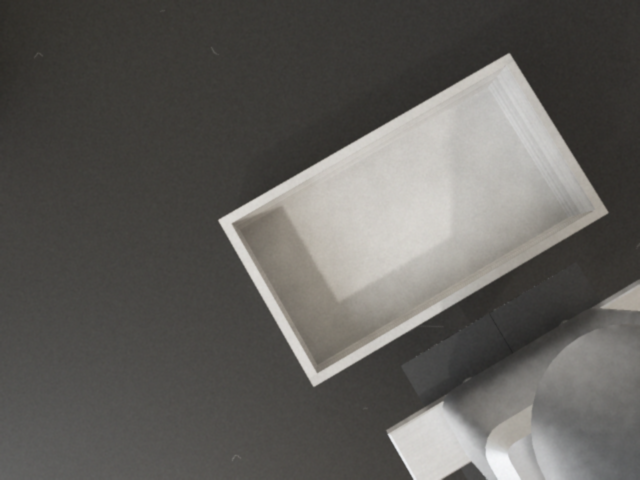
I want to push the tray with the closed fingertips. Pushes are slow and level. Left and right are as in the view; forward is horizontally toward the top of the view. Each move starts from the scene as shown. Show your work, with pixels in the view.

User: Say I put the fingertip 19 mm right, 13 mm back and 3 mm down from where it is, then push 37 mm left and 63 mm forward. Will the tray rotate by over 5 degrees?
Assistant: Center of mass: (406, 221)
Path: (503, 378) to (420, 239)
The line of the push goes through the center of mass.
That leaves almost no lever to turn it.
Answer: No

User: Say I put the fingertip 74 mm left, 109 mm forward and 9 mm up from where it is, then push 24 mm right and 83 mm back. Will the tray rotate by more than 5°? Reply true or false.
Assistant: Center of mass: (406, 221)
Path: (298, 107) to (352, 292)
Looking along the push, its line passes 35 mm right of the center of mass.
Pushing on the right turns it counterclockwise.
Answer: true

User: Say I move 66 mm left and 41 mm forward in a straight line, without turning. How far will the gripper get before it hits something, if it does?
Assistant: Path of the gripper's tip: (461, 351) to (314, 259)
Height above the table: 19 mm to 19 mm
After 13 mm, a finger hits the tray at (430, 316).
Answer: About 13 mm

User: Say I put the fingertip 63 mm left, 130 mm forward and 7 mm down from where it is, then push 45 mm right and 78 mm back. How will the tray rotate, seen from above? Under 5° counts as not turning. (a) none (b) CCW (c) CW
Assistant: Center of mass: (406, 221)
Path: (321, 74) to (417, 236)
Looking along the push, its line passes 1 mm left of the center of mass.
That leaves almost no lever to turn it.
Answer: a

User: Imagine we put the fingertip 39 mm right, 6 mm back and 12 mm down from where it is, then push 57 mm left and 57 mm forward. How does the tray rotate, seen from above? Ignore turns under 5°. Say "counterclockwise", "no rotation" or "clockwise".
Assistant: Center of mass: (406, 221)
Path: (538, 361) to (416, 240)
Looking along the push, its line passes 2 mm left of the center of mass.
That leaves almost no lever to turn it.
Answer: no rotation
